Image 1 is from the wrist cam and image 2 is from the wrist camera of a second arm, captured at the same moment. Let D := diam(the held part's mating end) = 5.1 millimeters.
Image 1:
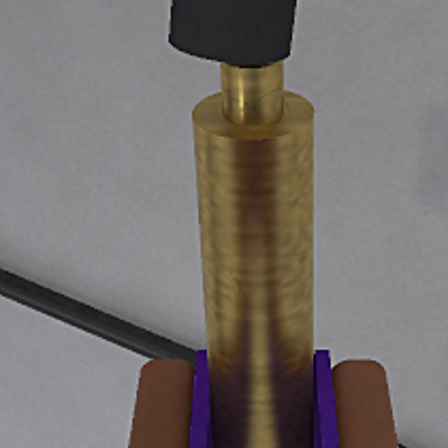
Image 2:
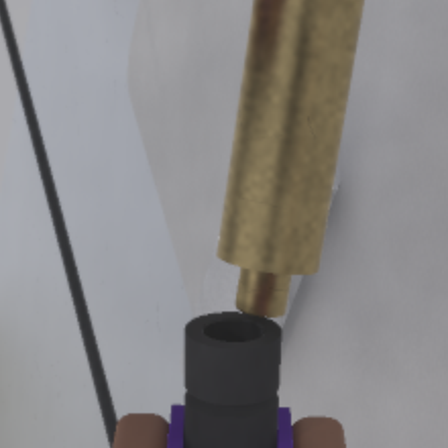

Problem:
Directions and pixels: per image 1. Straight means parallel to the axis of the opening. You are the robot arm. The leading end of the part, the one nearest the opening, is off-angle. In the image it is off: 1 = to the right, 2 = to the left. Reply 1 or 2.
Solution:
2
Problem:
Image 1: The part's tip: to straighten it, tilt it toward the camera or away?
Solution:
Away, by 7°.
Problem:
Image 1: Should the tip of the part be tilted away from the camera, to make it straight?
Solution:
Yes
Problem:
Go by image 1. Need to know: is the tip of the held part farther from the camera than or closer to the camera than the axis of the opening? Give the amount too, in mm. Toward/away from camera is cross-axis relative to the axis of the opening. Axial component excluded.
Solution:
3 mm farther
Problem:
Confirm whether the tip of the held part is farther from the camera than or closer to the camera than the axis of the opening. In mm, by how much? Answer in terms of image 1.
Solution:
3 mm farther
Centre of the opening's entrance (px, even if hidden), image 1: (229, 45)
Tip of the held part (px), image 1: (251, 56)
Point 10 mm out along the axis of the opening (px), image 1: (217, 164)
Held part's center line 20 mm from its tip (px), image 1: (257, 263)
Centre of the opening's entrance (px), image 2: (233, 329)
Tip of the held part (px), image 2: (260, 310)
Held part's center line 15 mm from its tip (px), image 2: (283, 159)
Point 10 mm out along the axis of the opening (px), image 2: (236, 231)
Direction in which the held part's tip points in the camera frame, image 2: [-0.15, 0.96, 0.25]
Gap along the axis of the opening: 1 mm
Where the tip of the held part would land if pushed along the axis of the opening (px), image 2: (259, 323)
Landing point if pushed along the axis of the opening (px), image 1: (253, 39)
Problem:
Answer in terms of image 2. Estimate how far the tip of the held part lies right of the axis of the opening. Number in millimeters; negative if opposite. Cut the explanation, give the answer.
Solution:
3
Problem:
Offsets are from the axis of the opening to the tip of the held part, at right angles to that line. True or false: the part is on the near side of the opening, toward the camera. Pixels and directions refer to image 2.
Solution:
False
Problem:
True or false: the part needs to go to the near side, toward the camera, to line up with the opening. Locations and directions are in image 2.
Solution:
True
